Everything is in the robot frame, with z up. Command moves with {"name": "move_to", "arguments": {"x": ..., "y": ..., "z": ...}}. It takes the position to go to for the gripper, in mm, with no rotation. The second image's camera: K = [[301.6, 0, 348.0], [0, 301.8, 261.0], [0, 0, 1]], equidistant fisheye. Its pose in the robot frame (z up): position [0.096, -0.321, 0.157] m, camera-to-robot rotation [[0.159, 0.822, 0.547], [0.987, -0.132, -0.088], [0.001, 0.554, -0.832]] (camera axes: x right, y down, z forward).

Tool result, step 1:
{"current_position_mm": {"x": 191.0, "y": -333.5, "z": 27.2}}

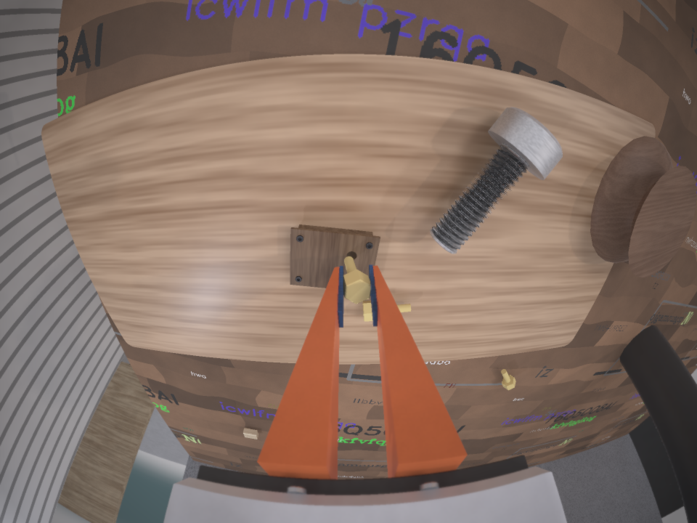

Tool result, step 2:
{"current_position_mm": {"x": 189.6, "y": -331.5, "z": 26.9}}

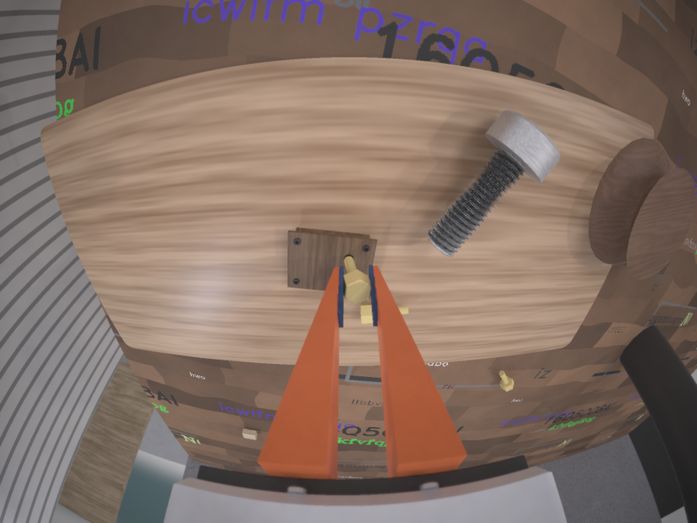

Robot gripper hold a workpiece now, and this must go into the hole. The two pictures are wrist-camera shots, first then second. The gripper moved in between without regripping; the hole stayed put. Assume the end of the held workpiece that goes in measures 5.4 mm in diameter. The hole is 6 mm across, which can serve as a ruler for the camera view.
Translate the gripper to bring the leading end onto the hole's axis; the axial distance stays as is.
{"name": "move_to", "arguments": {"x": 189.4, "y": -331.4, "z": 26.9}}
